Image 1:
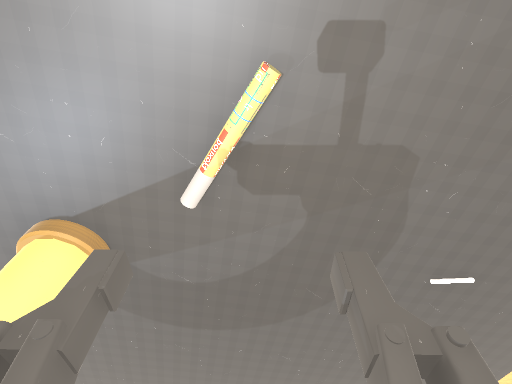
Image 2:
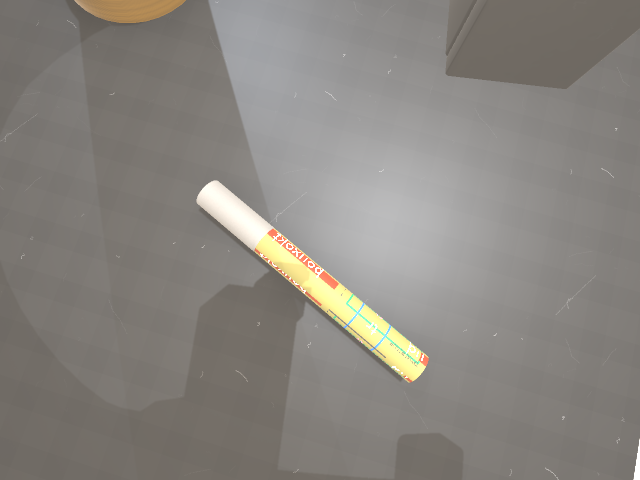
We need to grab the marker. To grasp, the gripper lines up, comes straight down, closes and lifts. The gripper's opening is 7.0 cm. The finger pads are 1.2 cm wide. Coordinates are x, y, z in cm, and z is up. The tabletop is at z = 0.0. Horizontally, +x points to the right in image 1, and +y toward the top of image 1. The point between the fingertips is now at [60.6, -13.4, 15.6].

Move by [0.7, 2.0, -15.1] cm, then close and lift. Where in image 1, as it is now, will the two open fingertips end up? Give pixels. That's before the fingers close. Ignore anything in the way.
[210, 91] and [303, 91]

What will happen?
It's held firmly, and lifts cleanly.

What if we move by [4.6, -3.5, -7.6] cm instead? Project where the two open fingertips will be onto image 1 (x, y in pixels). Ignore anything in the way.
[261, 209] and [371, 210]

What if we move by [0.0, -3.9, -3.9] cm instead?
[175, 256] and [305, 257]
